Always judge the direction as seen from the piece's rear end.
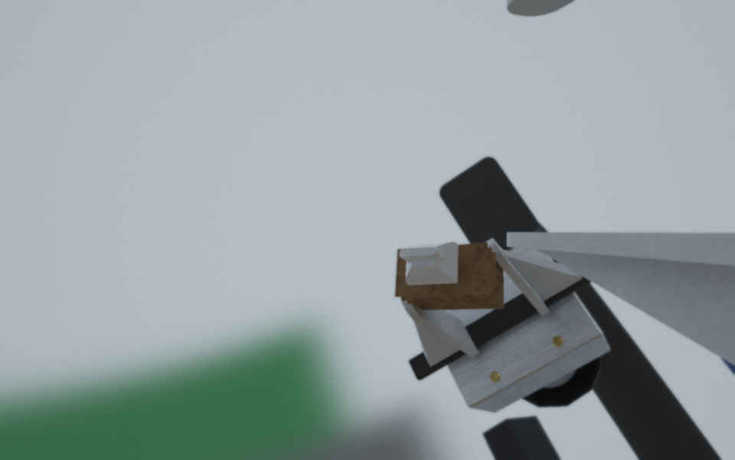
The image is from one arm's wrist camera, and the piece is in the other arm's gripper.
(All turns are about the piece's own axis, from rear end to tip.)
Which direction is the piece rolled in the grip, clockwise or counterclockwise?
counterclockwise

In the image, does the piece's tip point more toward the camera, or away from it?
toward

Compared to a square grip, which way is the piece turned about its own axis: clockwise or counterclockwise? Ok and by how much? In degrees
30° counterclockwise
